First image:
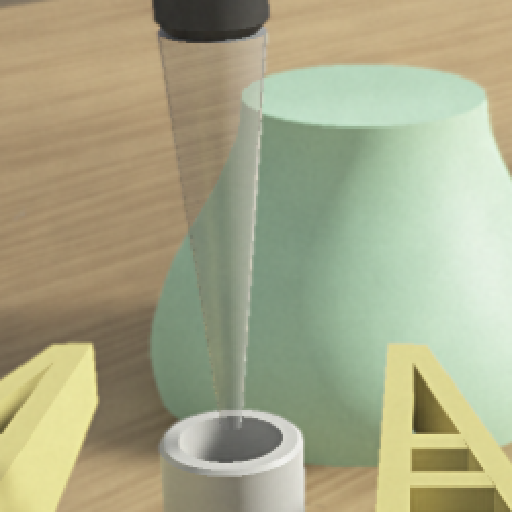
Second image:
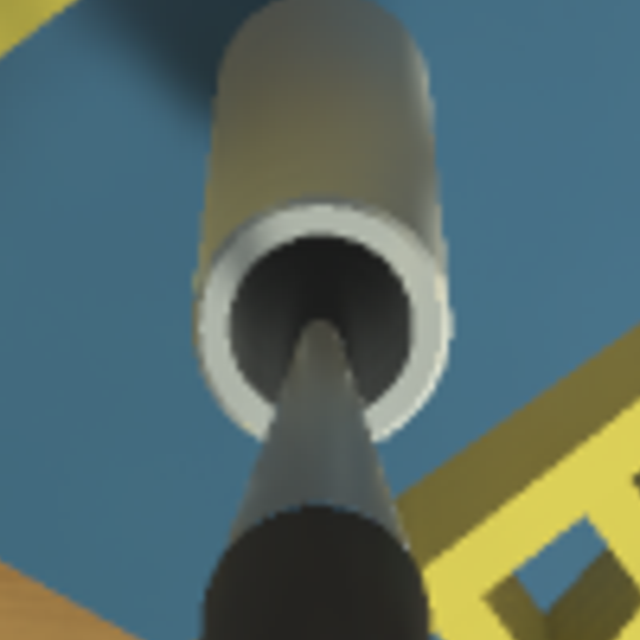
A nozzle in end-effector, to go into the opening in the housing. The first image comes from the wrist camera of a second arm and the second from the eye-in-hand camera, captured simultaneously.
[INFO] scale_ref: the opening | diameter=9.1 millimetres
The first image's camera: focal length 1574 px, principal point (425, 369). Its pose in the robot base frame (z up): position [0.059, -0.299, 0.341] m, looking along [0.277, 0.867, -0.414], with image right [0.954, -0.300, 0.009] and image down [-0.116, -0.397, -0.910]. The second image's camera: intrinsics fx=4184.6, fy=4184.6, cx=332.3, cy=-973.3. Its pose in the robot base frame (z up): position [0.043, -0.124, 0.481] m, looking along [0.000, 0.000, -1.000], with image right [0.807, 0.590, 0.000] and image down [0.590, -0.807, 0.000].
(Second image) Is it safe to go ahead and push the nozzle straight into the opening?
Yes. It's lined up and straight, so push it straight in.
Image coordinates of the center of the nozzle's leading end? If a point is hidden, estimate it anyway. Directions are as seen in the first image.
(230, 426)
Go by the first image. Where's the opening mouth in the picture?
(231, 438)
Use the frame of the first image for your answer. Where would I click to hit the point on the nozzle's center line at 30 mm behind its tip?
(215, 91)
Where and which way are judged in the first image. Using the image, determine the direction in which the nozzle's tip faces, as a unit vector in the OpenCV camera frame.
[-0.01, 0.91, 0.41]
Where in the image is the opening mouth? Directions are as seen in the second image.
(321, 327)
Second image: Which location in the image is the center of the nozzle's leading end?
(319, 337)
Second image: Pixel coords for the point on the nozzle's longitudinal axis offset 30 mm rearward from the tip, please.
(317, 566)
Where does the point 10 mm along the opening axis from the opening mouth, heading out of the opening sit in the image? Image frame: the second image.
(320, 394)
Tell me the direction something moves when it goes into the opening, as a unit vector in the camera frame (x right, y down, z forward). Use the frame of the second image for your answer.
[0.00, 0.00, 1.00]
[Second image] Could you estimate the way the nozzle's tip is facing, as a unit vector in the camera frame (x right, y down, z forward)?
[0.00, 0.00, 1.00]
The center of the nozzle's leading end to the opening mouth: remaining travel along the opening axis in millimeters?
1.3 mm
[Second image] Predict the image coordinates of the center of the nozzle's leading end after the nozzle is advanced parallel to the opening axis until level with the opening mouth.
(319, 329)
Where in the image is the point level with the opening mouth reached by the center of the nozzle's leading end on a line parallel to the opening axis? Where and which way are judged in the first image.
(231, 439)
